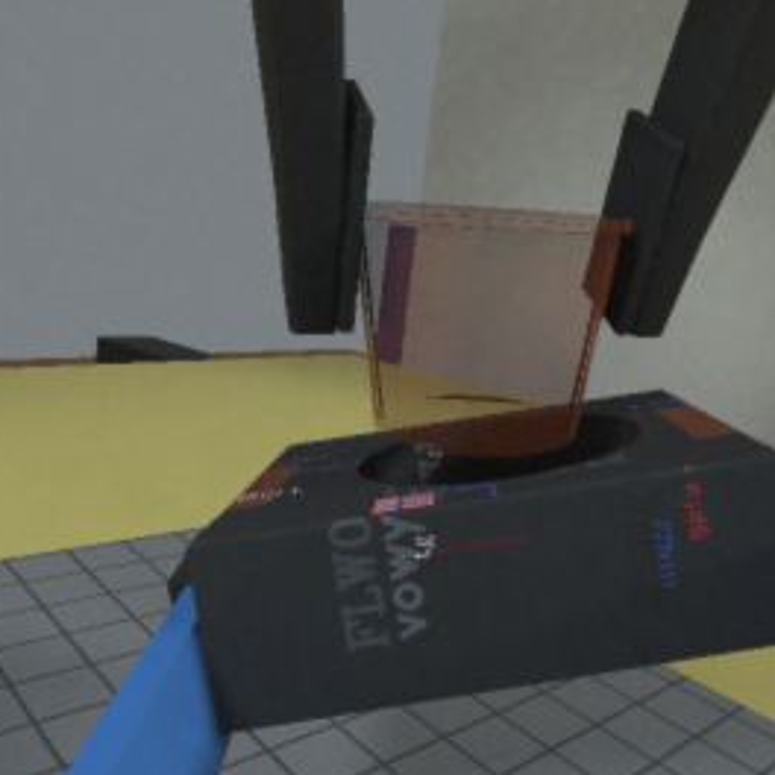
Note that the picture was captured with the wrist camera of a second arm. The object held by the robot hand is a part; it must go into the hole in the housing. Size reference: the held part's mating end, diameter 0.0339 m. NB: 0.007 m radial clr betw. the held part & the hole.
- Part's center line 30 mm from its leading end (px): (485, 246)
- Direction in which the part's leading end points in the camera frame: [-0.06, 0.98, 0.21]
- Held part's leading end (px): (475, 424)
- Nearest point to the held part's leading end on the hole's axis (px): (495, 422)
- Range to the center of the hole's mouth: 14.0 cm
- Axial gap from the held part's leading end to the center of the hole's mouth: 3.9 mm
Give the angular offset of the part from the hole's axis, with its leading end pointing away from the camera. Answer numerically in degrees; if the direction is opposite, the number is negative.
6
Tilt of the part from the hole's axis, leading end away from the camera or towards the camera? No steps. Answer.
Away
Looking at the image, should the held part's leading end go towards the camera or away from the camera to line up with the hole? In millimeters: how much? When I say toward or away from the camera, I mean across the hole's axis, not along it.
Hard to tell from this view: somewhere between 4.0 mm towards and 7.0 mm away. I'd look again from closer, or from another side.
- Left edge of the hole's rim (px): (359, 465)
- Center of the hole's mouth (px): (499, 444)
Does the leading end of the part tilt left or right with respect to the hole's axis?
Left
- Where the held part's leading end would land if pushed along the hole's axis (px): (478, 447)
